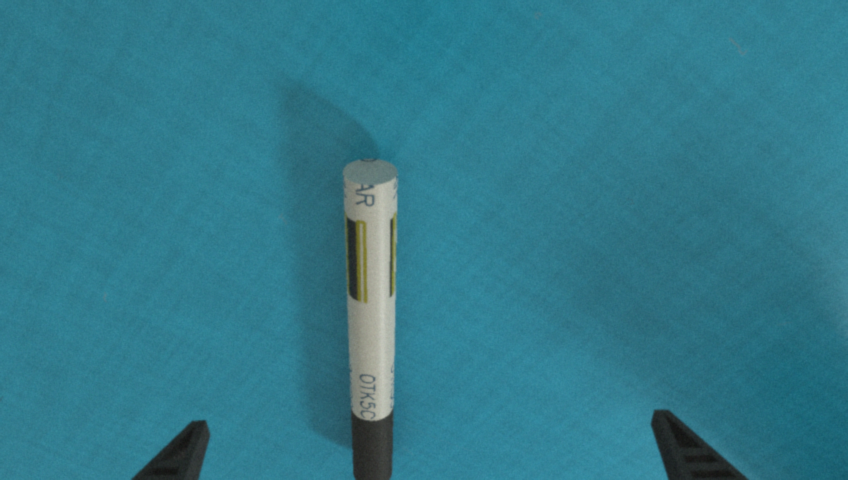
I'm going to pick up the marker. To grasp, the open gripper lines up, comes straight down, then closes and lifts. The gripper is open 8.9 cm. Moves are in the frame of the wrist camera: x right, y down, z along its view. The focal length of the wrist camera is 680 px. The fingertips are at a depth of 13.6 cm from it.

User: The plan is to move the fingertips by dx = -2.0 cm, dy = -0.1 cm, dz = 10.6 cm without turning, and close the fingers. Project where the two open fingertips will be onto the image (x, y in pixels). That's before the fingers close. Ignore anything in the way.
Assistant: [246, 342] and [496, 336]

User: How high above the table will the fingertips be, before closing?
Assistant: 0.5 cm

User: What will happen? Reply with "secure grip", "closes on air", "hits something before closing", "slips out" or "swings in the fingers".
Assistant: secure grip
